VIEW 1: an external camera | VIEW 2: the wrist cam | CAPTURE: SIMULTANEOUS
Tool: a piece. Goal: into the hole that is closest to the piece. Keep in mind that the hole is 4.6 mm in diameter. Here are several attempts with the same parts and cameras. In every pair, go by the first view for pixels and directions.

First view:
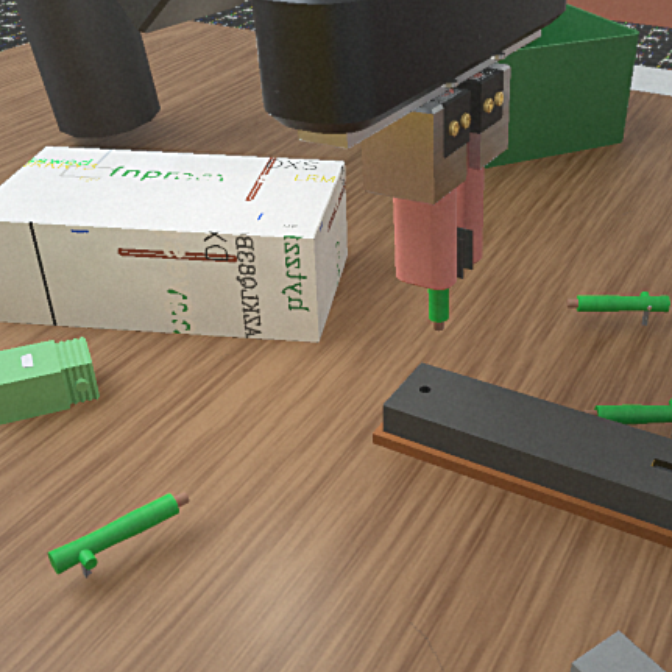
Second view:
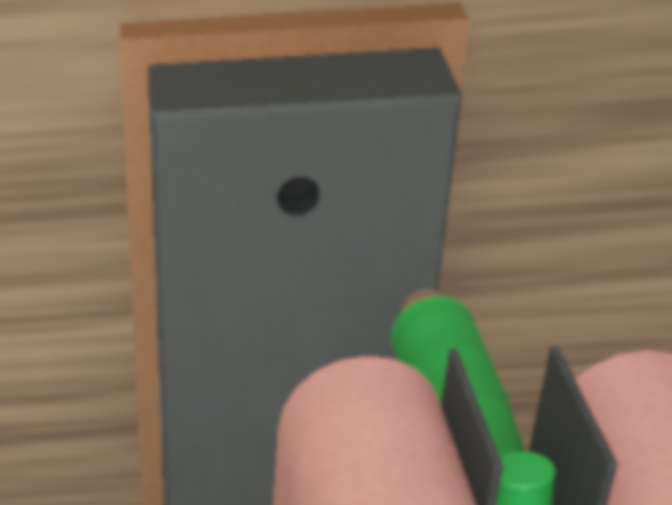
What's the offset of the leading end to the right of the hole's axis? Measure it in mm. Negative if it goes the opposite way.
4.5
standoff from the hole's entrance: 22.7 mm

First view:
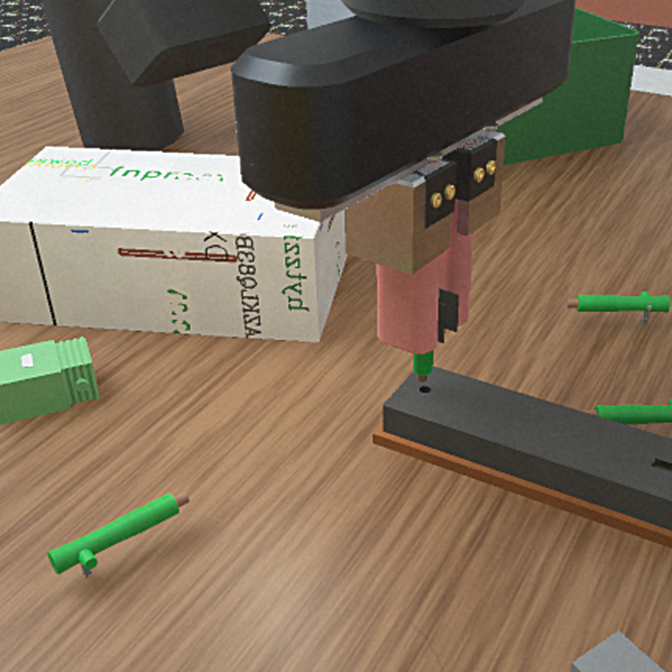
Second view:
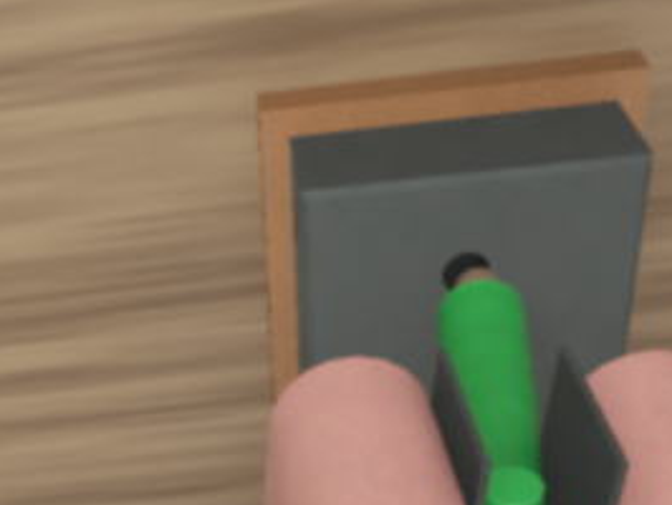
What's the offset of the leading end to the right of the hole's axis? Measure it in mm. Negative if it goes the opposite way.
-1.0
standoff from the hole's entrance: 4.7 mm

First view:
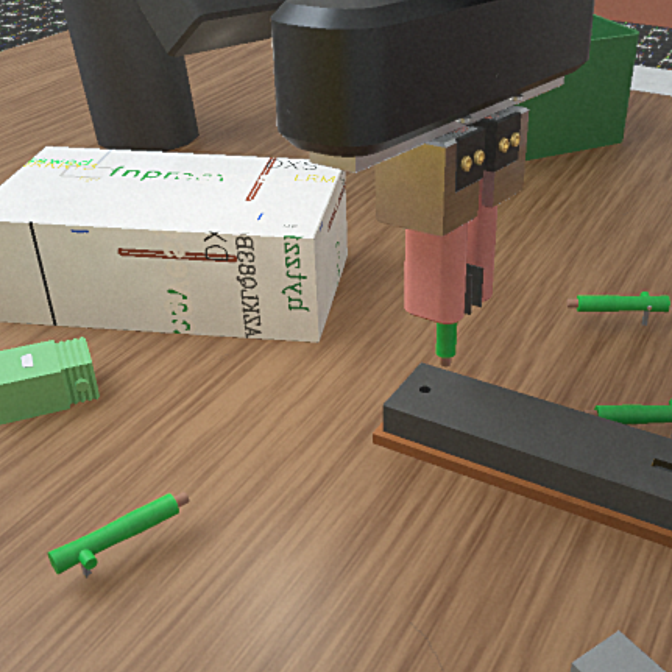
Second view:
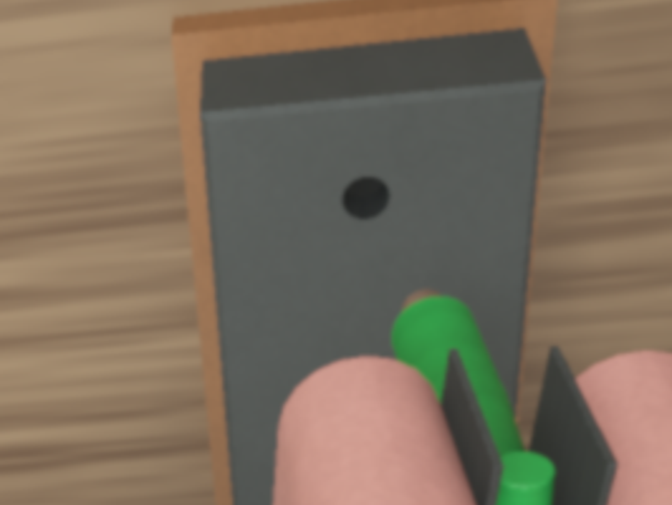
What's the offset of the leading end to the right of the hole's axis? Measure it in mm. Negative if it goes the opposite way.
7.5
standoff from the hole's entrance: 11.0 mm

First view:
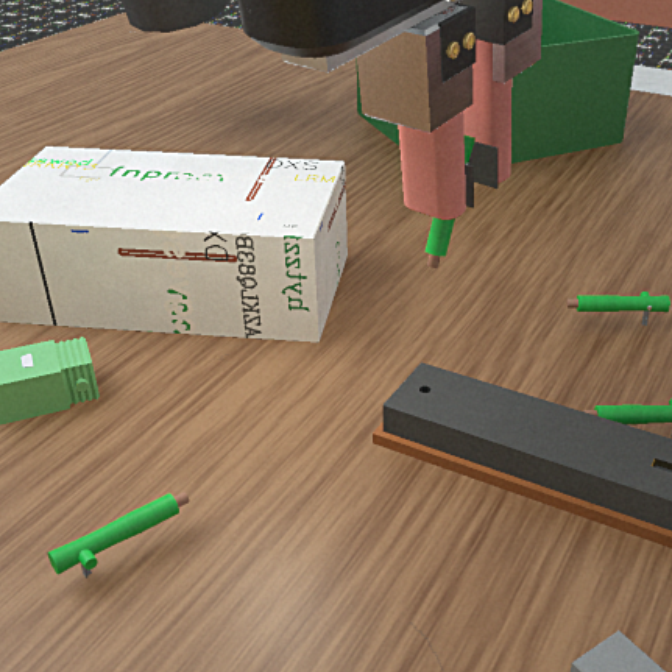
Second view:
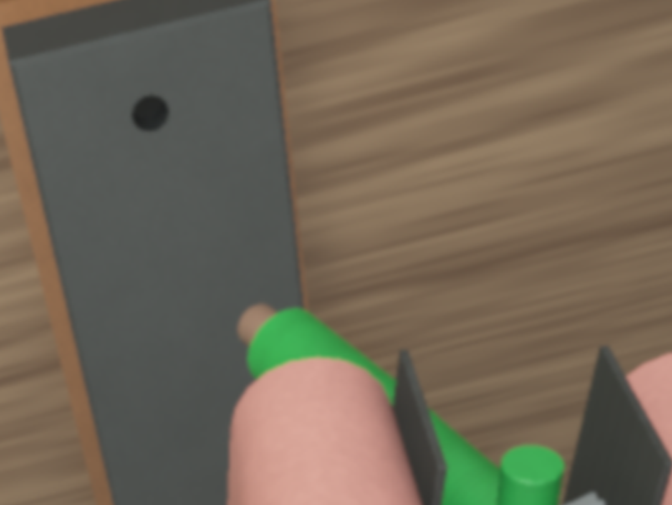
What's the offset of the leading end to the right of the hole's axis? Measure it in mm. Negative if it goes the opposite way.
1.4
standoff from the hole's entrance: 52.5 mm
